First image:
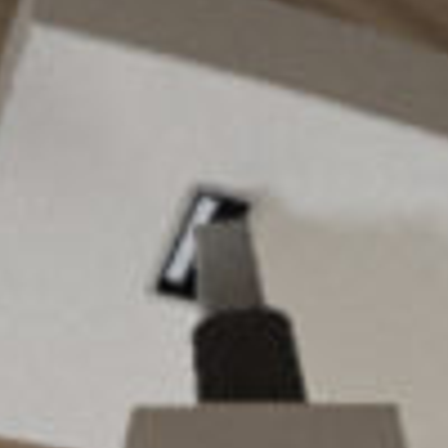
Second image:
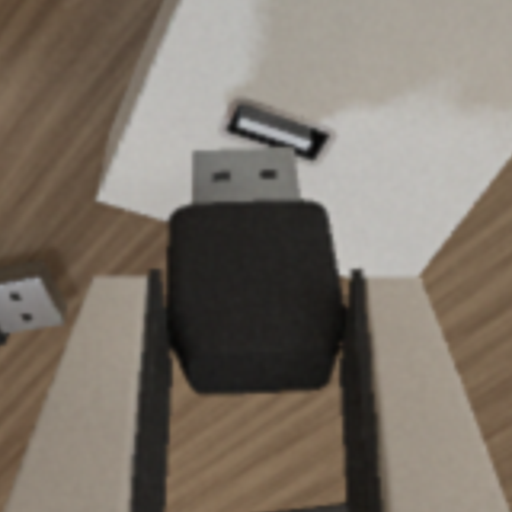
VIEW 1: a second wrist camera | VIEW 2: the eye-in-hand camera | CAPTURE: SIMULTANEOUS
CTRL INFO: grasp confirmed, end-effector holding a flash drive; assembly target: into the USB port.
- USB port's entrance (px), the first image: [200, 248]
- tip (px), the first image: [223, 272]
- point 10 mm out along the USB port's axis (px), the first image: [206, 324]
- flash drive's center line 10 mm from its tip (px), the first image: [239, 362]
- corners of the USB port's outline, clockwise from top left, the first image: [197, 188], [253, 202], [203, 304], [151, 292]
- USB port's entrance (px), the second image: [277, 132]
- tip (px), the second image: [242, 163]
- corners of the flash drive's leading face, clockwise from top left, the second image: [191, 149], [293, 145], [292, 176], [193, 180]
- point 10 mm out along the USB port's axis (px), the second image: [278, 183]
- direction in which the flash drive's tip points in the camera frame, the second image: [-0.06, -0.75, 0.66]
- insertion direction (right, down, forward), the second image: [0.01, -0.79, 0.61]
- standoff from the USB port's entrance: 8.4 mm
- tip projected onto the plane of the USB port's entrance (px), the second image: [244, 121]
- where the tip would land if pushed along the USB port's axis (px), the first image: [218, 210]

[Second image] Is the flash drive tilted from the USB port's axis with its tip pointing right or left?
left

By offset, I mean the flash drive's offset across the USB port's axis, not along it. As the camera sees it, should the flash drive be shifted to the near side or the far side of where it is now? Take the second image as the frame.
the far side

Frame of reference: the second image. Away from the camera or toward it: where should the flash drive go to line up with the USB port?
Away from it

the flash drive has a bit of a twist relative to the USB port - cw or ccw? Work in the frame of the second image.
ccw

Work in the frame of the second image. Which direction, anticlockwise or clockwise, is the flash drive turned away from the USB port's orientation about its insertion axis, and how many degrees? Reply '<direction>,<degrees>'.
anticlockwise,23

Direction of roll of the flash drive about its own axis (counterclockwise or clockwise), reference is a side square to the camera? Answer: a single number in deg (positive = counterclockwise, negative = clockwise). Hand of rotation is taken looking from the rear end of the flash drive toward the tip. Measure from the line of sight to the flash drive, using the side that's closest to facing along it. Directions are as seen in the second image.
-3

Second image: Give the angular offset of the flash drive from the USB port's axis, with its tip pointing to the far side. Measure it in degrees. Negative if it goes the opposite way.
4

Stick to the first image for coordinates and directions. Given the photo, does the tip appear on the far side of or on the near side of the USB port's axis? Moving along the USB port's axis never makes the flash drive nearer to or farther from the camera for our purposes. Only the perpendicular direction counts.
near side

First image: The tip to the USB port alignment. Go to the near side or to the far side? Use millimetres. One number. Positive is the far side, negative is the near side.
4.2

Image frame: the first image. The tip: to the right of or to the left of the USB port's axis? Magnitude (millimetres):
right, 1.8 mm

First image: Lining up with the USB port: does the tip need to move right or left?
left
